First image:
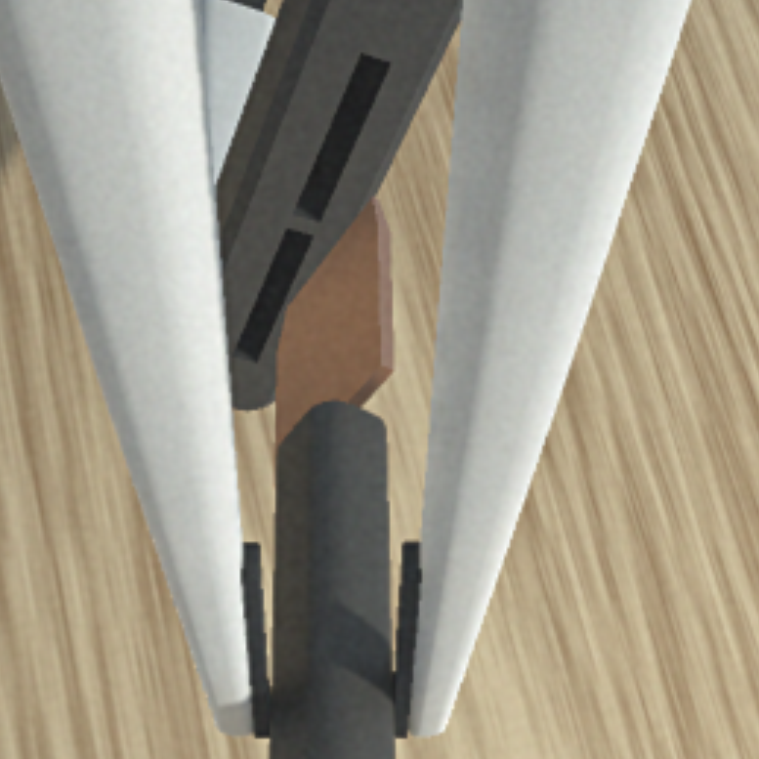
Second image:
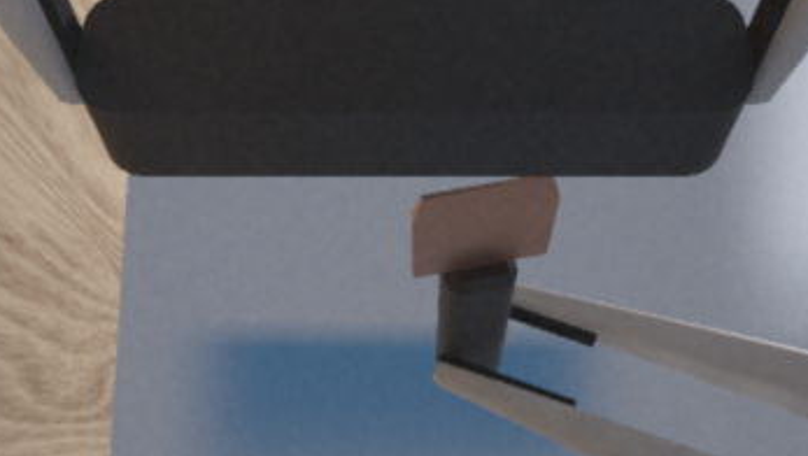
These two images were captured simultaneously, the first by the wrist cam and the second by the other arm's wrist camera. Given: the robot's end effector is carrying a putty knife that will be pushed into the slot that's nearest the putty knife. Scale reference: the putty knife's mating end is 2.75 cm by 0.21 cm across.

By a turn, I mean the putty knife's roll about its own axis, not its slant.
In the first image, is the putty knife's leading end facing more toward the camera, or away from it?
Away
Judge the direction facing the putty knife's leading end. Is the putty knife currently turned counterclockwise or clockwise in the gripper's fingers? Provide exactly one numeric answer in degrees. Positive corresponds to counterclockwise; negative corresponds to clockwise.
32
